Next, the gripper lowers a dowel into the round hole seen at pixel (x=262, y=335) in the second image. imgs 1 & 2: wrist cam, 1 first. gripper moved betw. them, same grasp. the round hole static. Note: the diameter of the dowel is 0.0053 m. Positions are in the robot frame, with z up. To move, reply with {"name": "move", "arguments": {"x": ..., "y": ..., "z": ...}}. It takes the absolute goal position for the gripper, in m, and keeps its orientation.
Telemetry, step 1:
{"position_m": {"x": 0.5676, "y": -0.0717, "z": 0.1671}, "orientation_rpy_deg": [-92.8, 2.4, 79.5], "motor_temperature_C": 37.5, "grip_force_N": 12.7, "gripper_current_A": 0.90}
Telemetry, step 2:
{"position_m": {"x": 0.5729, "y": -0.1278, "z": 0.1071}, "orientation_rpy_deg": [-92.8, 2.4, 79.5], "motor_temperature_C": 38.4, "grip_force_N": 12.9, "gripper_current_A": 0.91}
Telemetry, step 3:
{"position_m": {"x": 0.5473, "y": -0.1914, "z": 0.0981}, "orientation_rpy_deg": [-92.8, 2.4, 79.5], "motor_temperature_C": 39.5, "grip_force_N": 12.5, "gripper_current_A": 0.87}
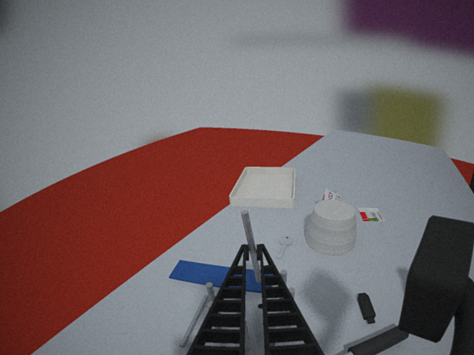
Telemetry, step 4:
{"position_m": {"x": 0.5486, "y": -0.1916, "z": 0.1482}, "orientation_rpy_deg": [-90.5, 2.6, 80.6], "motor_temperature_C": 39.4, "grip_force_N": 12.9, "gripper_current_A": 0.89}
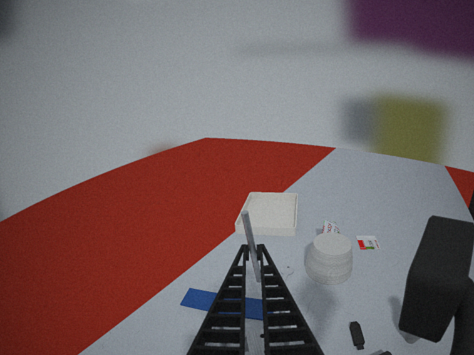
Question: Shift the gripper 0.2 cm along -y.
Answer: {"name": "move", "arguments": {"x": 0.5486, "y": -0.1936, "z": 0.1482}}
